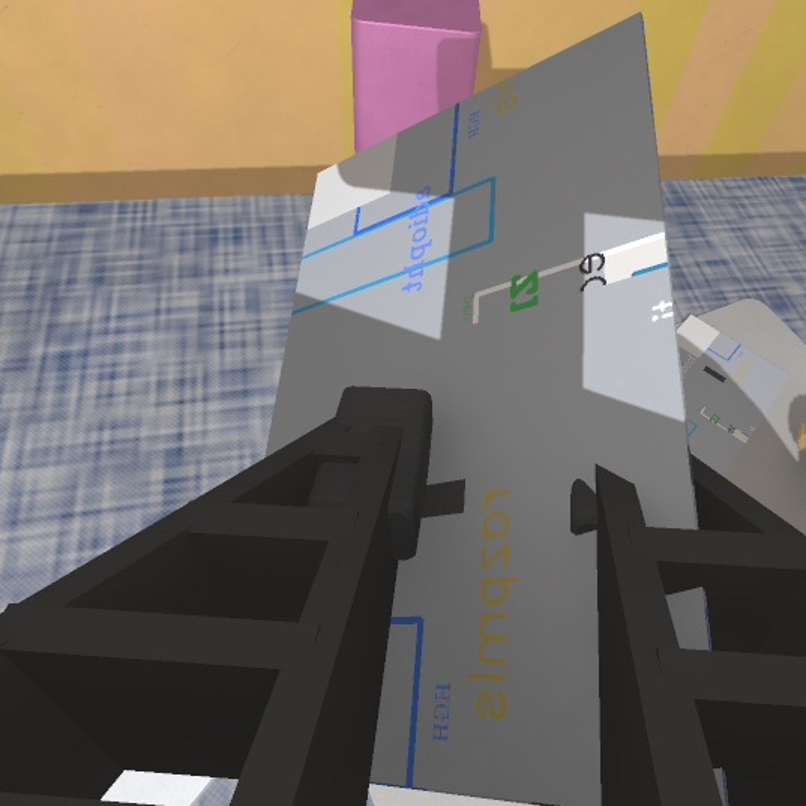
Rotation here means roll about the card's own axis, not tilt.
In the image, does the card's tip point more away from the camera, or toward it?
Away
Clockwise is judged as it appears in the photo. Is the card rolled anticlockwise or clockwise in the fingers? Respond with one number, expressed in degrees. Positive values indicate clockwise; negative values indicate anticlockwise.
-30.2
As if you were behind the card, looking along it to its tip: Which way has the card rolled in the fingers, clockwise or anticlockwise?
Anticlockwise
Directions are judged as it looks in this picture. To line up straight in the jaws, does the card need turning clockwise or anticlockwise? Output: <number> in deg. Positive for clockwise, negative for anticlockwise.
30.2
